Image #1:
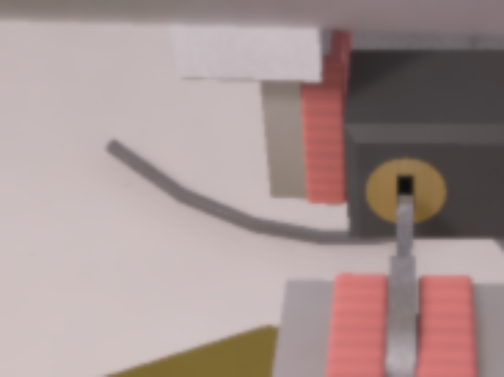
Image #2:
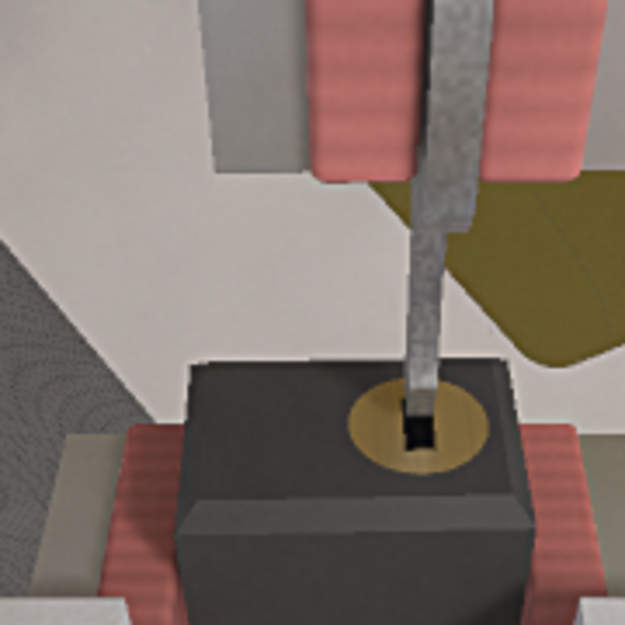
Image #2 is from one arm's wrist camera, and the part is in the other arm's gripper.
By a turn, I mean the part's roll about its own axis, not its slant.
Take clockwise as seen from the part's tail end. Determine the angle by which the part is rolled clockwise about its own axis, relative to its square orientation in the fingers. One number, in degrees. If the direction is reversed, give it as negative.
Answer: -0.8
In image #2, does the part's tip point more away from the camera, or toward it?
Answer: away
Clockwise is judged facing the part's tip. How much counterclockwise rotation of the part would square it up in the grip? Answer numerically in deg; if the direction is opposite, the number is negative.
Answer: 0.8
